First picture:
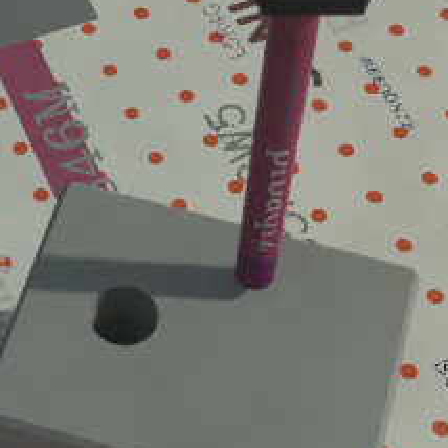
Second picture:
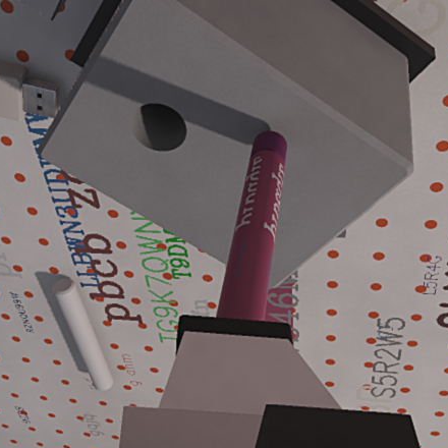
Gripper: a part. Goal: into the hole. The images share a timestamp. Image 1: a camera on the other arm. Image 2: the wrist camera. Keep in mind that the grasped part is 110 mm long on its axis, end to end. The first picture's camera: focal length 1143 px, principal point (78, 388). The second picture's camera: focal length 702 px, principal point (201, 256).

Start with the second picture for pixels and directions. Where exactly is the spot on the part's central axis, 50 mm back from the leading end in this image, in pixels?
(249, 265)

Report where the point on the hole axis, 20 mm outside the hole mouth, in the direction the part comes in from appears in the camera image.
(140, 176)

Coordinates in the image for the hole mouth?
(158, 127)

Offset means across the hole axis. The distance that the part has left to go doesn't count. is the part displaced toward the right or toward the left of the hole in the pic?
toward the right

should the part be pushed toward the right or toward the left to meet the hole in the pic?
toward the left

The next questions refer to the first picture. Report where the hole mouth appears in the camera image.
(124, 315)

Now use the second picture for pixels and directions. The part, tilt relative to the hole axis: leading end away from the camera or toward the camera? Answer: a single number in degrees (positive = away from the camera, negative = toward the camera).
8.0

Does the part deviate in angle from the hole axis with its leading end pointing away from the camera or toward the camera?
away

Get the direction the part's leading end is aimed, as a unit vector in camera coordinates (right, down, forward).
[0.16, -0.60, 0.79]

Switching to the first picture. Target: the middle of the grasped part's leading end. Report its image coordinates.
(253, 277)

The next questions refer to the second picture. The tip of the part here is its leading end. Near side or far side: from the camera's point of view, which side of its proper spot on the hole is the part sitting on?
Near side

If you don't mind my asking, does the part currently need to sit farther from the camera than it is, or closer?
farther

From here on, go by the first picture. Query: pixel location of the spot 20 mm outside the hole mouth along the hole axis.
(127, 266)

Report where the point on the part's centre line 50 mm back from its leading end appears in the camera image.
(281, 100)

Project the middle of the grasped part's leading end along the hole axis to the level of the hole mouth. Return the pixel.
(252, 283)

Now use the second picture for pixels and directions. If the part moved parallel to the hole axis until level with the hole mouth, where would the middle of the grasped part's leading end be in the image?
(271, 138)

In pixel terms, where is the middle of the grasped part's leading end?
(270, 144)

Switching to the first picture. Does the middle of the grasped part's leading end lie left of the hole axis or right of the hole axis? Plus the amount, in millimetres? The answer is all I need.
right, 26.3 mm

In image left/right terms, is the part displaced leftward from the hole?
No

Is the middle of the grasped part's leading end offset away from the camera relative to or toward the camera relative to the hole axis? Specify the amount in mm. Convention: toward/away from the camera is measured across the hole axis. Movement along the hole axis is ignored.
away, 12.8 mm
